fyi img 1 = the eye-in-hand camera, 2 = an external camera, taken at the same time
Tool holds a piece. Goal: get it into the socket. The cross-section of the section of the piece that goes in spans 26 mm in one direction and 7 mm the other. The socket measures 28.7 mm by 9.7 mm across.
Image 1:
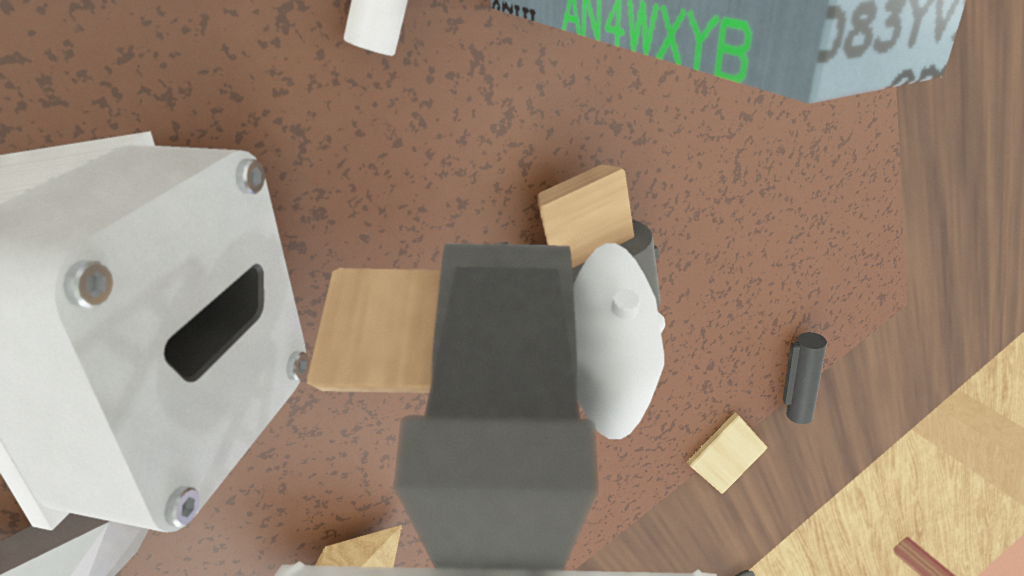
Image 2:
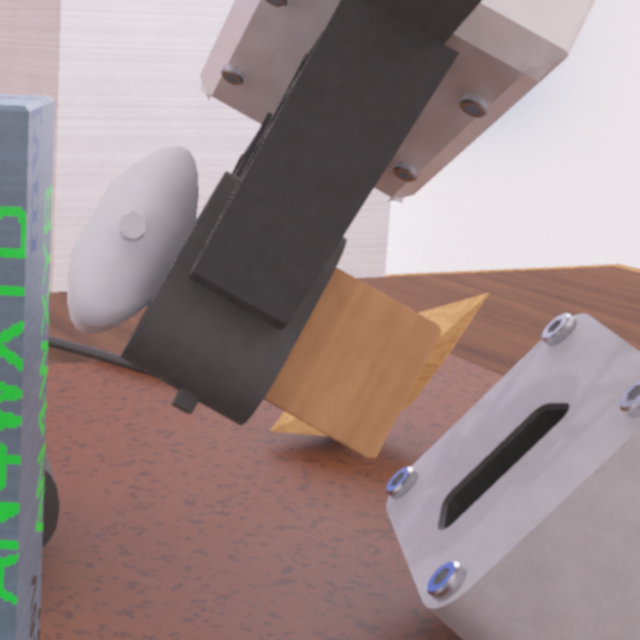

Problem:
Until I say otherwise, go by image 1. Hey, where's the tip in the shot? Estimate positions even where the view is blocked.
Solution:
[324, 332]
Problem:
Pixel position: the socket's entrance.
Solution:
[223, 323]
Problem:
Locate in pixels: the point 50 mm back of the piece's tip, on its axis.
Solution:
[594, 337]
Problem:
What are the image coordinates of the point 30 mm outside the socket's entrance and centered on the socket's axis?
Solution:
[370, 341]
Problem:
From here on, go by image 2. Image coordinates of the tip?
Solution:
[404, 395]
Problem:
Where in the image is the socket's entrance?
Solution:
[498, 461]
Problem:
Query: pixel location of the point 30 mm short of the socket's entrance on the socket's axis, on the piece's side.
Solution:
[370, 344]
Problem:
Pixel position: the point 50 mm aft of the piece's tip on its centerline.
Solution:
[148, 250]
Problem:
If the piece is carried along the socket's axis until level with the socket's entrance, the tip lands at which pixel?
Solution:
[486, 469]
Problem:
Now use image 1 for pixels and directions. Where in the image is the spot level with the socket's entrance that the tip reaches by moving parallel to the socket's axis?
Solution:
[232, 321]
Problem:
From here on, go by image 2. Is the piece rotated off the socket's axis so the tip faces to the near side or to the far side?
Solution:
near side
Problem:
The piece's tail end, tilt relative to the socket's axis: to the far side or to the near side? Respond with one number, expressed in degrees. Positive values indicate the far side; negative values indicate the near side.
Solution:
4.2
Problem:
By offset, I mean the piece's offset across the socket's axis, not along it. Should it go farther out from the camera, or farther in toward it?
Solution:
Farther in toward the camera, 1.6 mm.
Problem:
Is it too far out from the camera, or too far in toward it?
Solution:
Too far out from the camera, 1.6 mm.
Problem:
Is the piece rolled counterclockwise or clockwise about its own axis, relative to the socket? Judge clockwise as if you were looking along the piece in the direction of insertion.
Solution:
counterclockwise
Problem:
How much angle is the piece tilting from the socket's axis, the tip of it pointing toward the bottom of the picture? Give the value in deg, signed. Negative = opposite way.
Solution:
-12.8
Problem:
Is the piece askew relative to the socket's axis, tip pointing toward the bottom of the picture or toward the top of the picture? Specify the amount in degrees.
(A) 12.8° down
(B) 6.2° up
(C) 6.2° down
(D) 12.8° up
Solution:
D
